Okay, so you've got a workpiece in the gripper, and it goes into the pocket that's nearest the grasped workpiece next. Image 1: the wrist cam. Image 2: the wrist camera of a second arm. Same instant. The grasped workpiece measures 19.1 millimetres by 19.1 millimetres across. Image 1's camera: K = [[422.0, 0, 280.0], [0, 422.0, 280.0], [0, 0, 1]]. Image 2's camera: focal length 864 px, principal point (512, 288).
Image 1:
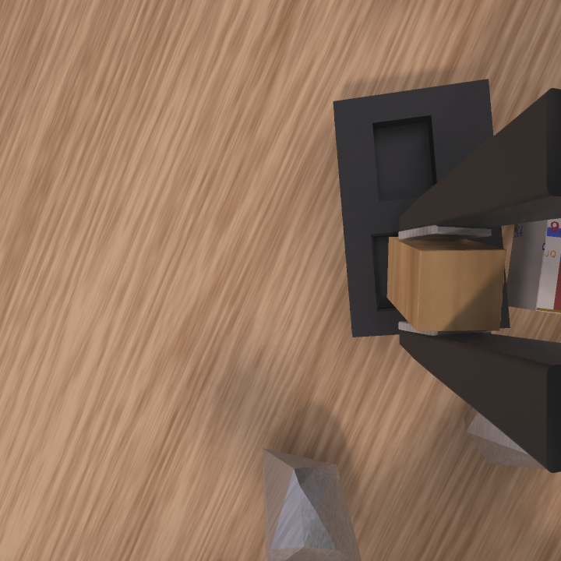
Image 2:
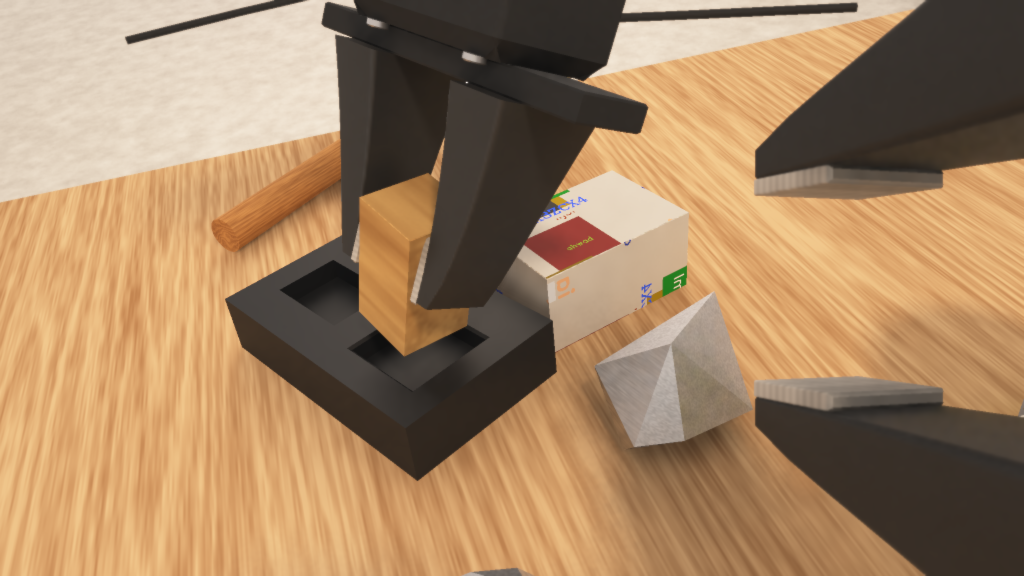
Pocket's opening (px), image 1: (414, 269)
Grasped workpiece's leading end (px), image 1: (418, 267)
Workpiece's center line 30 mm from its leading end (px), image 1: (453, 287)
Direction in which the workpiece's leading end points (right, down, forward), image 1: [0.04, -0.19, 0.98]
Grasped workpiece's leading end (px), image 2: (413, 319)
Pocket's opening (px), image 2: (418, 342)
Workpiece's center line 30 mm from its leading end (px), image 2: (418, 221)
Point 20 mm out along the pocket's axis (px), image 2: (405, 278)
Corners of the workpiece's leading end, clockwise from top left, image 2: (359, 311), (421, 284), (467, 326), (404, 357)
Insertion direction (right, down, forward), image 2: [0.09, 0.81, 0.58]
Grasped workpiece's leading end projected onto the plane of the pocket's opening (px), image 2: (417, 341)
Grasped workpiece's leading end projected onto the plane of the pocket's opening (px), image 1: (415, 267)

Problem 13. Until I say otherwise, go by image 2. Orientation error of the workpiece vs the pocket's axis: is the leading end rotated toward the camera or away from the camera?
Away

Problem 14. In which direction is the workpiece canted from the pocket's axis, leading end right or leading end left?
Left

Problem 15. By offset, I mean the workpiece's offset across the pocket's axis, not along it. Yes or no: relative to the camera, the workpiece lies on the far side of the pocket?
Yes

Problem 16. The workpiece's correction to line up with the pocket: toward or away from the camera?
Toward
